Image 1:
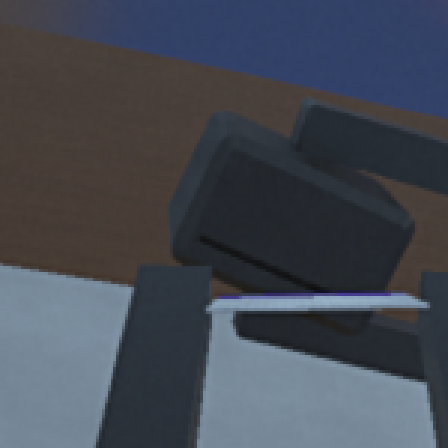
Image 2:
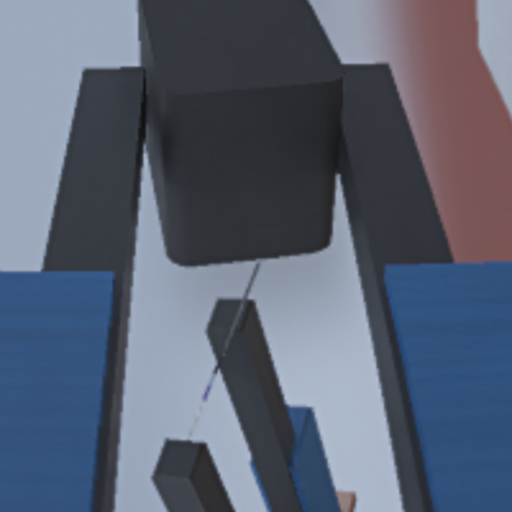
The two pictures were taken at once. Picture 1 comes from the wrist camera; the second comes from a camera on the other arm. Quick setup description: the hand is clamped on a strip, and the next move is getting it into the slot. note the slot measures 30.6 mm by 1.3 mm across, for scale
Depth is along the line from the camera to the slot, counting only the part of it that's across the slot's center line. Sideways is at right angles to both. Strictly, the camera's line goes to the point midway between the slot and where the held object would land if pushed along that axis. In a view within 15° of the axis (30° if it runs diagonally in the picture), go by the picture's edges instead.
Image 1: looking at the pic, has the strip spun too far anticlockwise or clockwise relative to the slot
anticlockwise

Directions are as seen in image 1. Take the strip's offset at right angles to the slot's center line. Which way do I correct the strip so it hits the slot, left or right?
left

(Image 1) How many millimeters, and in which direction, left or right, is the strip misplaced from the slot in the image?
5 mm, right

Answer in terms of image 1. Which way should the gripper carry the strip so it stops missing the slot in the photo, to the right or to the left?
It should carry it to the left.

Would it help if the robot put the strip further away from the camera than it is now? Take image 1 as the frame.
Yes

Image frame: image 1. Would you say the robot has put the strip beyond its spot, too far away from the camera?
No

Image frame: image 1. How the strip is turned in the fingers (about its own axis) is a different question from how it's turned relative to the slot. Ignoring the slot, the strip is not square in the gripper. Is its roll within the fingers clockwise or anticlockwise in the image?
Anticlockwise

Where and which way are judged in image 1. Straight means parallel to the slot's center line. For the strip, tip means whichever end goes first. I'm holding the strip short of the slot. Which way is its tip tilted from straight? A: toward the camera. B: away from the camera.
B

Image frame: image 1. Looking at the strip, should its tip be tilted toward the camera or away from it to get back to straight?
toward
